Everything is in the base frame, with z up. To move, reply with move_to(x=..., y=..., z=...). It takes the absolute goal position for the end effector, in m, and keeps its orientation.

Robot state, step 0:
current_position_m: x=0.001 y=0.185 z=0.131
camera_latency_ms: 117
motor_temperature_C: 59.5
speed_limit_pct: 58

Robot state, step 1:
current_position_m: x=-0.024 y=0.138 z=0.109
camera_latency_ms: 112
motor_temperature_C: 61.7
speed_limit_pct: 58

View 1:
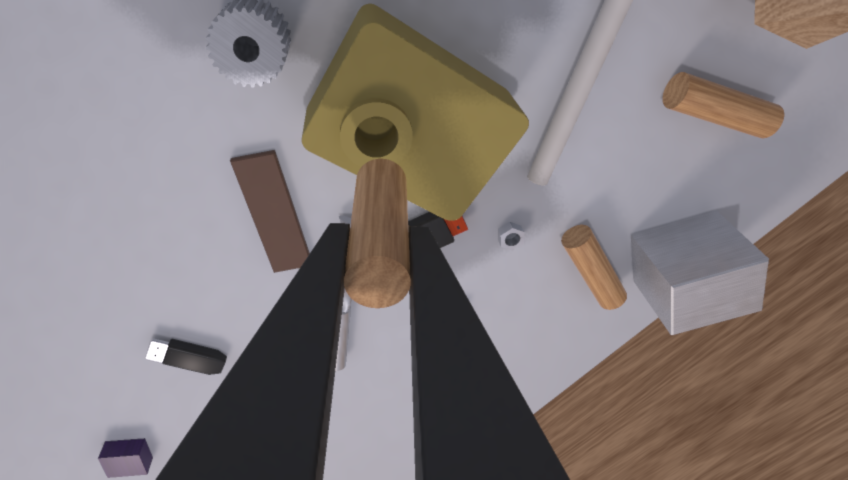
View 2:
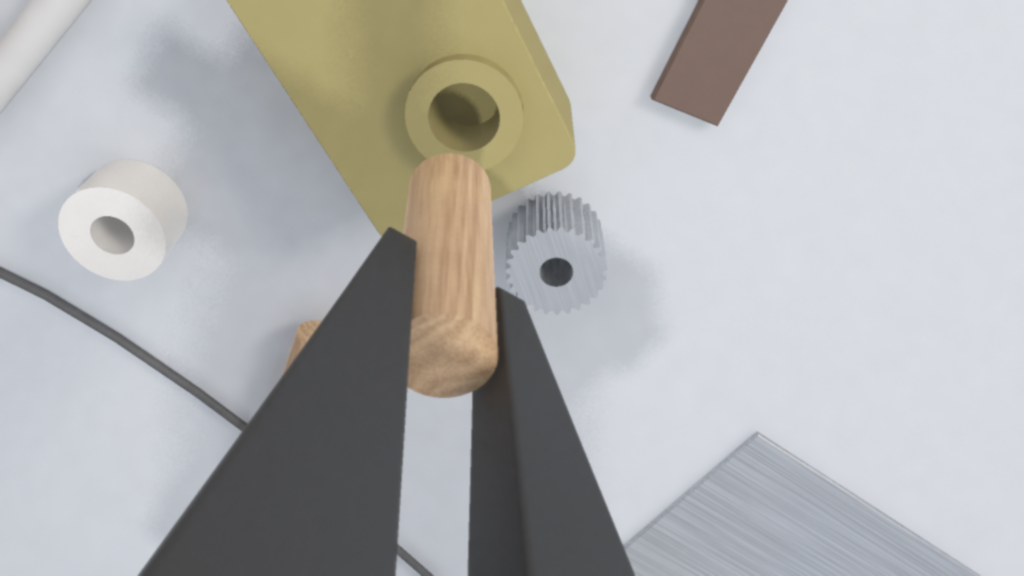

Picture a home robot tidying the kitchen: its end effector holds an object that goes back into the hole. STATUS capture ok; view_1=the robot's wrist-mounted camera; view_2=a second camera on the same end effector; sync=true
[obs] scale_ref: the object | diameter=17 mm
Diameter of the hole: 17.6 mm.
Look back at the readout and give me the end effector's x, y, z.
x=-0.024 y=0.138 z=0.109
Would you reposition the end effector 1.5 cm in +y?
move_to(x=-0.024, y=0.153, z=0.109)
